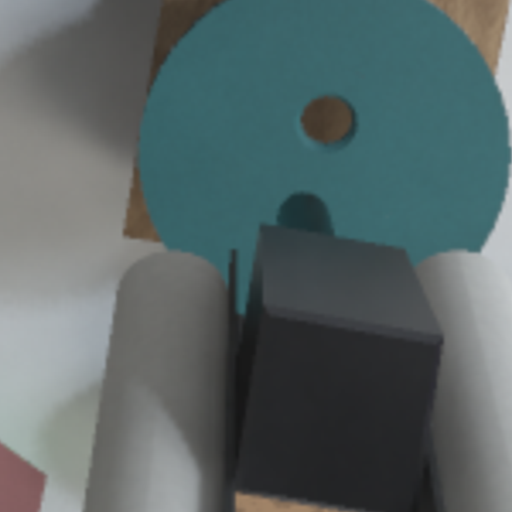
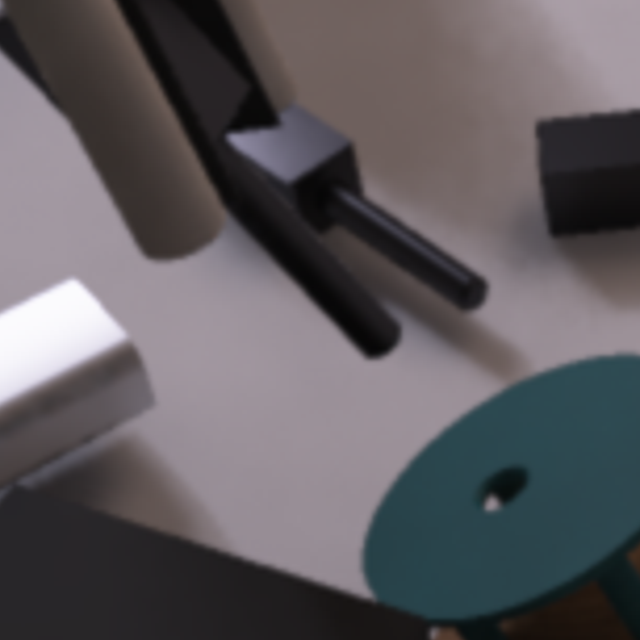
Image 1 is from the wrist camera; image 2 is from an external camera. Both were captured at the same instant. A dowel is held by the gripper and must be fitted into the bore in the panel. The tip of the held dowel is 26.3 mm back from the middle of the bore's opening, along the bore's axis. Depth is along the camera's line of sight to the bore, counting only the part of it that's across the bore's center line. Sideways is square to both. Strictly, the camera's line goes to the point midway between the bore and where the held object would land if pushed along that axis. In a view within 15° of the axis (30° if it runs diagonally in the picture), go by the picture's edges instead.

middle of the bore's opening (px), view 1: (326, 123)
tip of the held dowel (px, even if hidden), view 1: (303, 217)
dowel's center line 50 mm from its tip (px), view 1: (332, 378)
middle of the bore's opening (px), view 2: (501, 488)
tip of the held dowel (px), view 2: (388, 347)
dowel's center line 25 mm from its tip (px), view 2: (243, 193)
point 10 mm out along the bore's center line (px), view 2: (462, 428)
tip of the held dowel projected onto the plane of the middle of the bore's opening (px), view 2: (496, 508)
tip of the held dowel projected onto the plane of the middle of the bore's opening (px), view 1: (295, 127)
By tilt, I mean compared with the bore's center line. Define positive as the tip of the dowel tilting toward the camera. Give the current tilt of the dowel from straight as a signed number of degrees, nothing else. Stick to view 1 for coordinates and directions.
-11.3
